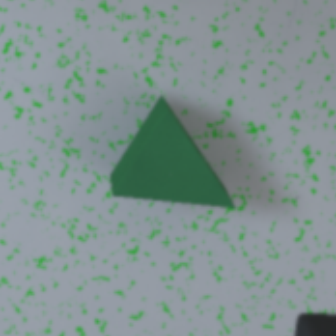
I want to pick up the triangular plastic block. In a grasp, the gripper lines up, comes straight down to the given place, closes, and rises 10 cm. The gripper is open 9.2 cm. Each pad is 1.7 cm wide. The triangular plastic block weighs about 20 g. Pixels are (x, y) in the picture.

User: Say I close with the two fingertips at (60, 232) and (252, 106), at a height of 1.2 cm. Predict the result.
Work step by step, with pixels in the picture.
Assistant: Way in: clear.
The fingers overlap it by 1.3 cm from their tips.
Width at the pads: 3.6 cm
Once gripped, the pads press on it head-on.
Weight: about 20 g
Center of mass: (168, 162), 0.5 cm horizontally from the middle of where it's gripped
The pads can hold that.
Answer: It's held firmly, and lifts cleanly.
